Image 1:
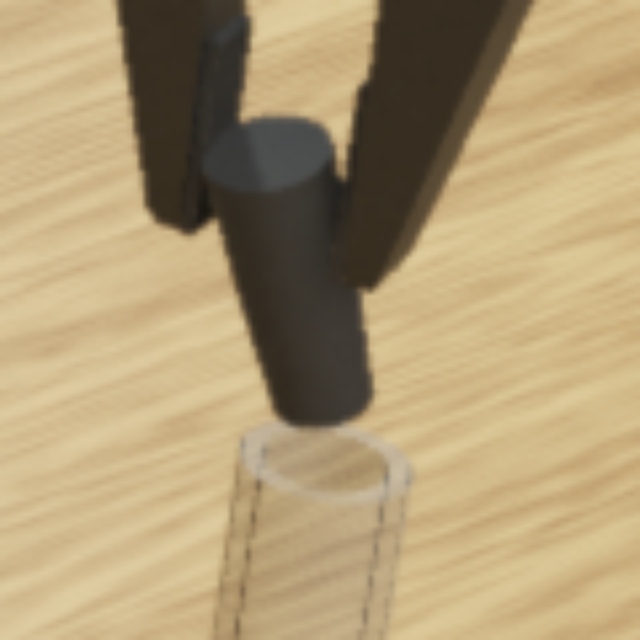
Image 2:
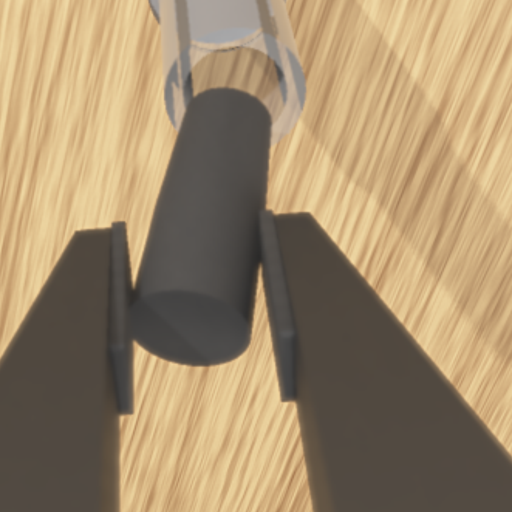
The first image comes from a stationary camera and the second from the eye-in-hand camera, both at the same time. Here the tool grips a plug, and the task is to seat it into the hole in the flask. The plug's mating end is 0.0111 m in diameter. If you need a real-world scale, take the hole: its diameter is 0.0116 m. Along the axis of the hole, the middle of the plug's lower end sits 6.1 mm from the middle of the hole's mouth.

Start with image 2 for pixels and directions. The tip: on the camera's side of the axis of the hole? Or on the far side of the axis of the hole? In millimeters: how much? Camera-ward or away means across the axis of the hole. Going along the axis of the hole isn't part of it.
0.2 mm to the camera's side

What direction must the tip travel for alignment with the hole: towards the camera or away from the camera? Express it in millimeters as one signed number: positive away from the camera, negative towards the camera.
0.2

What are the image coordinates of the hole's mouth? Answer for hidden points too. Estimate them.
(235, 94)

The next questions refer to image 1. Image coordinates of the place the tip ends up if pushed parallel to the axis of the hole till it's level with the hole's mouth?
(314, 456)

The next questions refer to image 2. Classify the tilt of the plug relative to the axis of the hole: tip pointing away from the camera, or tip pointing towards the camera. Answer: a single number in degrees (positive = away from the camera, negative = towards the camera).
-15

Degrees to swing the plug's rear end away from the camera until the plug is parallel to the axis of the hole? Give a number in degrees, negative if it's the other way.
-15

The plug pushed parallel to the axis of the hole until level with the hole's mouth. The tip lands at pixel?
(224, 94)

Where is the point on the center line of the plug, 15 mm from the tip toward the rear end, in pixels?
(207, 226)

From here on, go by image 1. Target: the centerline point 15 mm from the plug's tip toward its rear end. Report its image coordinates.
(293, 266)

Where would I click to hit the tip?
(322, 398)

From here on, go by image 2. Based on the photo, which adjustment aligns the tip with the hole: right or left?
right

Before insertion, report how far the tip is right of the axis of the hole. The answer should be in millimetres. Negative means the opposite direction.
-1.2

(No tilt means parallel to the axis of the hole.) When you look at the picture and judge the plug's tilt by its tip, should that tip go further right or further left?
The tip should go further left.

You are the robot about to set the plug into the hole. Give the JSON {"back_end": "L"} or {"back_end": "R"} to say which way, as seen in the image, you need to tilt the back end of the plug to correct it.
{"back_end": "R"}

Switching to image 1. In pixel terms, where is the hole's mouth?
(325, 461)

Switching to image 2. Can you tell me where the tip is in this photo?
(228, 120)

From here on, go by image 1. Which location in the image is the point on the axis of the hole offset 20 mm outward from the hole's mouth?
(355, 267)

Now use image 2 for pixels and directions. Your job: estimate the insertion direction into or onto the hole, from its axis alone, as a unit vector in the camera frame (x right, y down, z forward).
[-0.05, -0.58, 0.81]

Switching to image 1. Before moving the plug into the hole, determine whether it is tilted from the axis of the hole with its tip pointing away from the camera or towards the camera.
away
